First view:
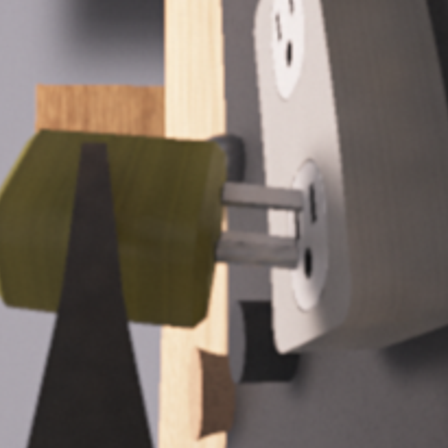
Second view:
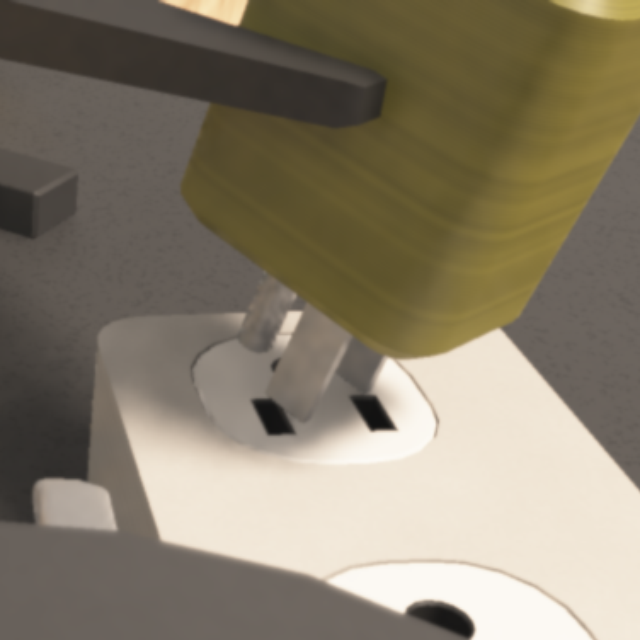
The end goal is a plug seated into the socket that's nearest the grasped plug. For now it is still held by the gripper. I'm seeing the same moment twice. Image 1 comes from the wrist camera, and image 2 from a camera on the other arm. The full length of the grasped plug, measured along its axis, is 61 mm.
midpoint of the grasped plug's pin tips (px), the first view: (299, 240)
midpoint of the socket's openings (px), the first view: (306, 235)
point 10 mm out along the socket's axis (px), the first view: (259, 235)
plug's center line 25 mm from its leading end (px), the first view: (178, 229)
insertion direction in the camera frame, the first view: [1.00, 0.01, 0.01]
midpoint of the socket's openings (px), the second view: (310, 392)
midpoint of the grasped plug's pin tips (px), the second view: (287, 370)
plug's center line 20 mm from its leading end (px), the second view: (348, 240)
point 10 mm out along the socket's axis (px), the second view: (322, 324)
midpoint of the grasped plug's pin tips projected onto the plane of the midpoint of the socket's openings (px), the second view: (284, 386)
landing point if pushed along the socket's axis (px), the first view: (310, 240)
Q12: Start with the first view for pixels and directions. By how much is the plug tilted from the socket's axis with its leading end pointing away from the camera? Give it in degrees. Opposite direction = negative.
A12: -13
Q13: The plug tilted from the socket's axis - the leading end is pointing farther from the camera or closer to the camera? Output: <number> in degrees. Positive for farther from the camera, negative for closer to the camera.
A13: -13
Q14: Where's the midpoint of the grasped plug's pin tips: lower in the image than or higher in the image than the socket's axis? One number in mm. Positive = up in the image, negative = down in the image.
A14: -1
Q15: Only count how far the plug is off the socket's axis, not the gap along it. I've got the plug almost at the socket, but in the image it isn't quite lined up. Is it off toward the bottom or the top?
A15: bottom
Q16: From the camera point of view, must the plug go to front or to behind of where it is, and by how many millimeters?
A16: To behind, 3 mm
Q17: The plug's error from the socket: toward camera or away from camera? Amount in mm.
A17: Toward camera, 3 mm.
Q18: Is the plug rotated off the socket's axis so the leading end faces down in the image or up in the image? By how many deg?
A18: 5 degrees down
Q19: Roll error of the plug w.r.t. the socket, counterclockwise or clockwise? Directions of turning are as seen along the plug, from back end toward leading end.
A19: counterclockwise
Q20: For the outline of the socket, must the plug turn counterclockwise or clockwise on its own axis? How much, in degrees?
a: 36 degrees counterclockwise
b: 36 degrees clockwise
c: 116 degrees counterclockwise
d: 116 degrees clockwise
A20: b
